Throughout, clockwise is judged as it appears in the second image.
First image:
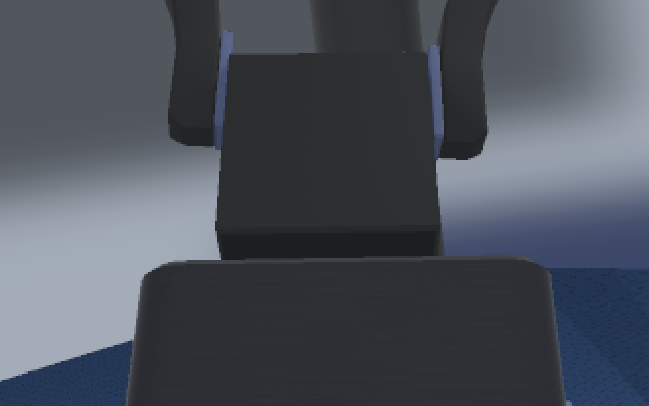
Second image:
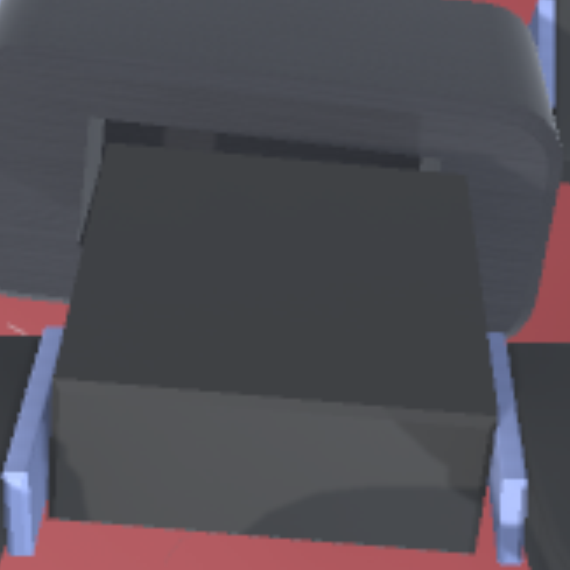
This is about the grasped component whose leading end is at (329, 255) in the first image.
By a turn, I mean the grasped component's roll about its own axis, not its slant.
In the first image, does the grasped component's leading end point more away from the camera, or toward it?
Toward
